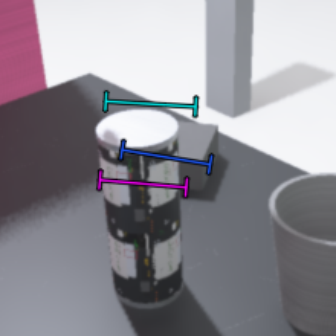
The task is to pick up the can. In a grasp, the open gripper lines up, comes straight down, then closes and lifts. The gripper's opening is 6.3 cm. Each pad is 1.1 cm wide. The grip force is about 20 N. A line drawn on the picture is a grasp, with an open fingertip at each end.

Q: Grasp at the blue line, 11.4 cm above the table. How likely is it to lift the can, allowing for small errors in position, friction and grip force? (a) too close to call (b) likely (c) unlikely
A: c
